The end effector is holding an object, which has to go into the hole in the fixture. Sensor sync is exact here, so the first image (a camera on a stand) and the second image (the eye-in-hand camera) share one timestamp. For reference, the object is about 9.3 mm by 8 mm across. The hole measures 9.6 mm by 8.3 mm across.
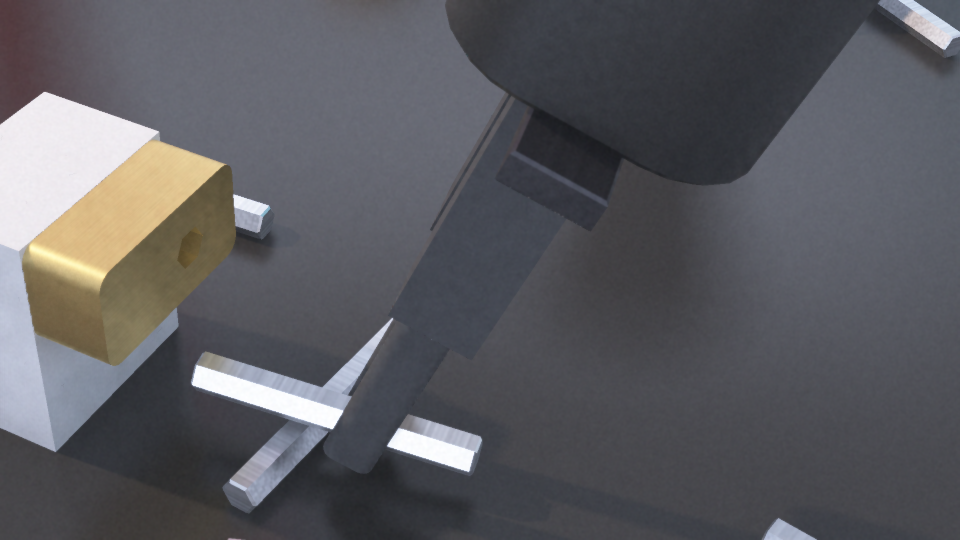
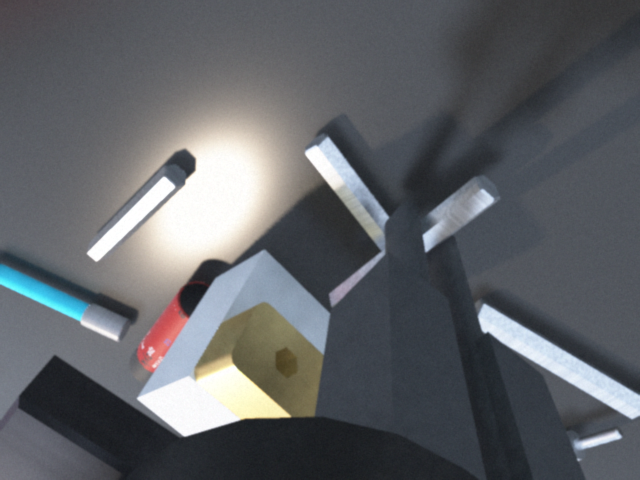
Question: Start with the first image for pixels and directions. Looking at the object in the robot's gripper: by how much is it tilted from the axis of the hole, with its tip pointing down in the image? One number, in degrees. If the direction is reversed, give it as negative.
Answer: 4

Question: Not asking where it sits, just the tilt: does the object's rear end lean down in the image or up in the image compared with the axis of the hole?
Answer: up

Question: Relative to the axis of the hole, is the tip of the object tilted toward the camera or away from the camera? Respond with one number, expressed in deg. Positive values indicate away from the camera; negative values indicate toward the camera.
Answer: -10

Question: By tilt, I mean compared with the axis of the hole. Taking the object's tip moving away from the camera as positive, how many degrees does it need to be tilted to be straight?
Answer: 10°

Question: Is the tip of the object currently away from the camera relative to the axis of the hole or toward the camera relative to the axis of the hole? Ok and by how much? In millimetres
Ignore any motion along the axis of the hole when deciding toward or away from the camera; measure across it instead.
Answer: away, 17.4 mm

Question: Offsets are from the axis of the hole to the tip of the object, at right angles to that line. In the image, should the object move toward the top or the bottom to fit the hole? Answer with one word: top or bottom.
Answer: top

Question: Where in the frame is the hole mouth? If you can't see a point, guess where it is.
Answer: [190, 247]

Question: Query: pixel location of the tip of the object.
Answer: [198, 370]

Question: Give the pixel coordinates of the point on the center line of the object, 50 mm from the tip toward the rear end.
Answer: [411, 436]

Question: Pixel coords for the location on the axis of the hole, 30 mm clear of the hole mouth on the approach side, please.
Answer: [312, 293]

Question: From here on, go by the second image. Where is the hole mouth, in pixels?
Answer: [286, 362]

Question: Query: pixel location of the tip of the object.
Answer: [338, 303]

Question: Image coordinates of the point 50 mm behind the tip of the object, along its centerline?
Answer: [447, 218]

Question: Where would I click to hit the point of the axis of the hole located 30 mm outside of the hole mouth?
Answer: [360, 334]

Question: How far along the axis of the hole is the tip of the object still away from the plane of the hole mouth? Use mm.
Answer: 4.1 mm

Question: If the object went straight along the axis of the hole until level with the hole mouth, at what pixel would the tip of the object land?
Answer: [330, 306]

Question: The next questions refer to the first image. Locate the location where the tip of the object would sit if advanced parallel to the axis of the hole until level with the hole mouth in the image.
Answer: [182, 363]
